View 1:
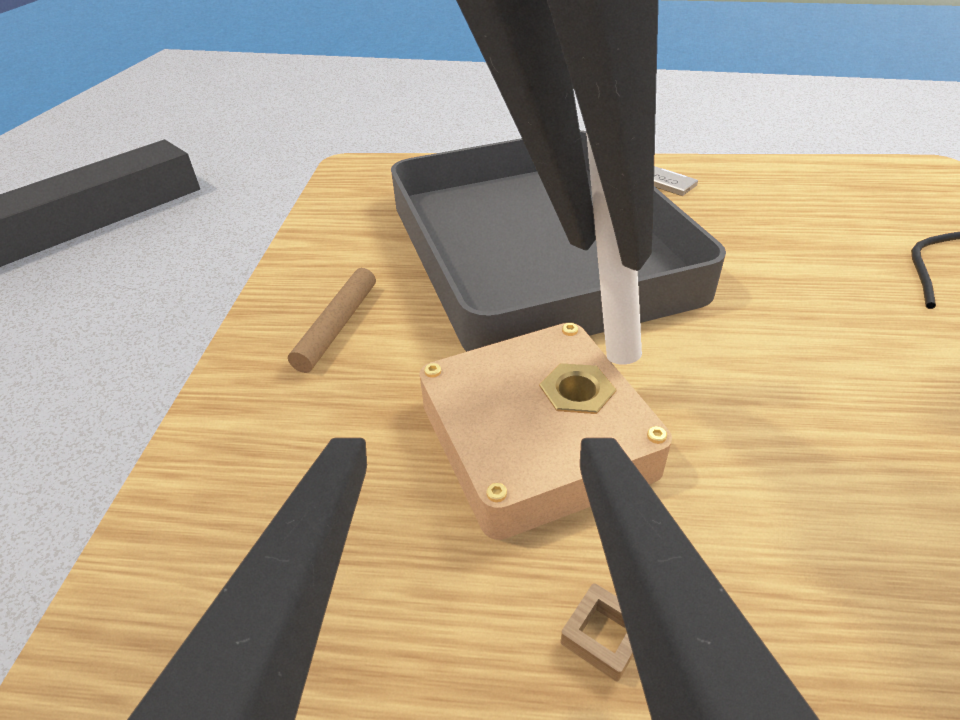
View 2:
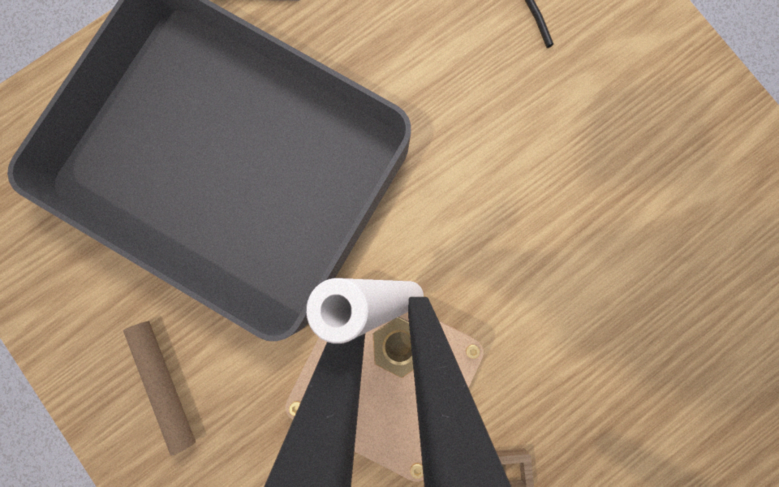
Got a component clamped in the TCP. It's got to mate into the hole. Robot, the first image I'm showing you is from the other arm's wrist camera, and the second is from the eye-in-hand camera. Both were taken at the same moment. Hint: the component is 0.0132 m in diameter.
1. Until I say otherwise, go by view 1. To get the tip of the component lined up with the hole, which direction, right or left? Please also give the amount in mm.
Left, 15.6 mm
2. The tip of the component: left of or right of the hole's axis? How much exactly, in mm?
Right, 15.6 mm
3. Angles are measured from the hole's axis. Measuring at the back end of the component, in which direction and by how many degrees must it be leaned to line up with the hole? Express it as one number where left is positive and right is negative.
-10°
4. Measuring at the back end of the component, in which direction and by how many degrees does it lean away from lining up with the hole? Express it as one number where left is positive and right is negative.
+10°
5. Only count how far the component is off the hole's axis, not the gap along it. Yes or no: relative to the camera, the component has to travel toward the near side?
Yes
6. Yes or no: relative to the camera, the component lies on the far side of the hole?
Yes
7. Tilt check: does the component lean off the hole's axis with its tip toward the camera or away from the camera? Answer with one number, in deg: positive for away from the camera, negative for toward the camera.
-6
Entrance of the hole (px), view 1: (577, 386)
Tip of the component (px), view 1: (624, 354)
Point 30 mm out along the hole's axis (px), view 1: (583, 323)
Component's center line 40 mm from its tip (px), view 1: (617, 261)
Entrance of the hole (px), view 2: (399, 347)
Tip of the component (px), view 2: (409, 295)
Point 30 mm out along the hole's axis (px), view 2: (402, 360)
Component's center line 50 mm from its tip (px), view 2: (387, 299)
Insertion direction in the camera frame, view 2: [0.00, 0.08, 1.00]
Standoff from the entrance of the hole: 1.5 mm
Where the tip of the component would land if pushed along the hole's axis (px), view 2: (409, 295)
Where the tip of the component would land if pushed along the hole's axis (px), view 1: (623, 357)
